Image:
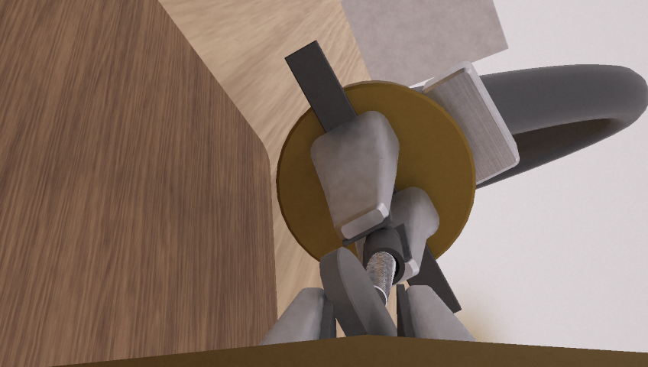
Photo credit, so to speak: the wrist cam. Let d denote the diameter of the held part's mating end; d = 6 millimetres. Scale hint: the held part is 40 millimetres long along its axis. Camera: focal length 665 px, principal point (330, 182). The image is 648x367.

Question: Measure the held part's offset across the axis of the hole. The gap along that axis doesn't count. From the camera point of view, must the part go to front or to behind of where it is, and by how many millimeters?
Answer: To behind, 3 mm
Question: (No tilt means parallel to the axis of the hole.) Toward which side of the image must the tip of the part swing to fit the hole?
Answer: Left
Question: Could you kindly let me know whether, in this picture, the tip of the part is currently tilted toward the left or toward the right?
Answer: The tip is tilted toward the right.
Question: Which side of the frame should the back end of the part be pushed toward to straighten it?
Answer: Right
